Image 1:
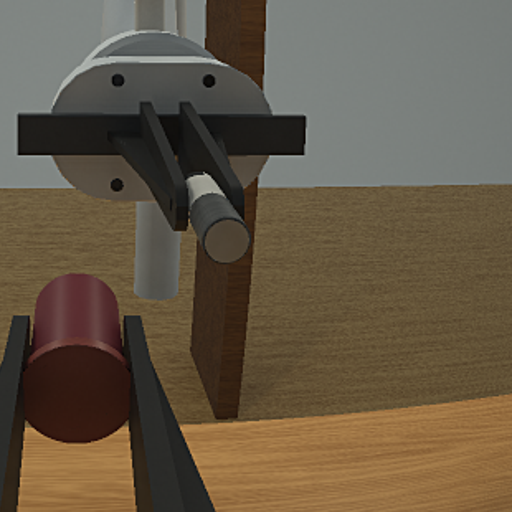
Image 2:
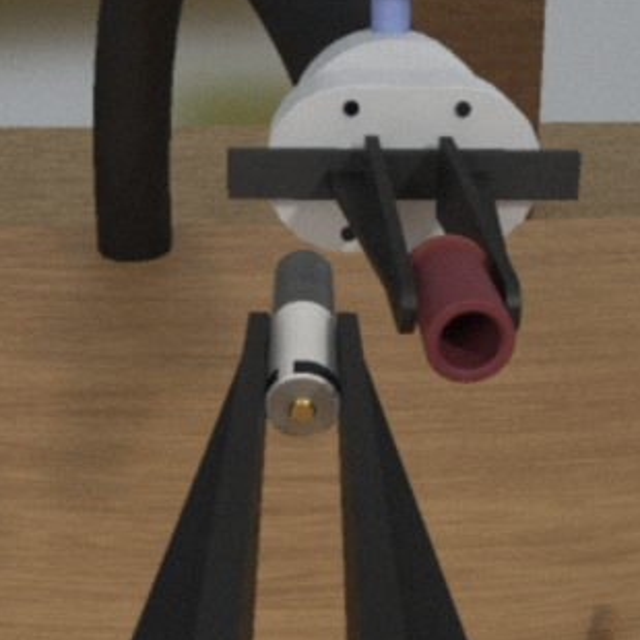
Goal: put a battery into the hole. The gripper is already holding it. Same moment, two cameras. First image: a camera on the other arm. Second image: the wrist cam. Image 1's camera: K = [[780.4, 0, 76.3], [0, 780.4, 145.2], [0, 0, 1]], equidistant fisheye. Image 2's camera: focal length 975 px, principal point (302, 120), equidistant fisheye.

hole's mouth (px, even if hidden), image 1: (76, 310)
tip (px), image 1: (227, 241)
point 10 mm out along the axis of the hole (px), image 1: (76, 290)
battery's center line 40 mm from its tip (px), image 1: (199, 194)
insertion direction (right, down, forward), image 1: [0.00, 0.25, -0.97]
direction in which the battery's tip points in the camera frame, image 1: [-0.01, 0.19, -0.98]
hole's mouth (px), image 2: (470, 343)
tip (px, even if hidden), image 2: (303, 275)
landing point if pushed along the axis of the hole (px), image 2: (303, 271)
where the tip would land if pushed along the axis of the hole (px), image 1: (228, 245)

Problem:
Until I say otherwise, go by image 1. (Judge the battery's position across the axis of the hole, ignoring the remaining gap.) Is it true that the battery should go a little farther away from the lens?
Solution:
Yes

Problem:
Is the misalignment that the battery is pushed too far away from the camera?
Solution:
No

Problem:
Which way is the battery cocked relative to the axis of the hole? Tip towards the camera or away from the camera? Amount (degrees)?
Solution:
towards, 3°

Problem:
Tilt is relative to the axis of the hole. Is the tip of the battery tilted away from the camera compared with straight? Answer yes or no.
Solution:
no
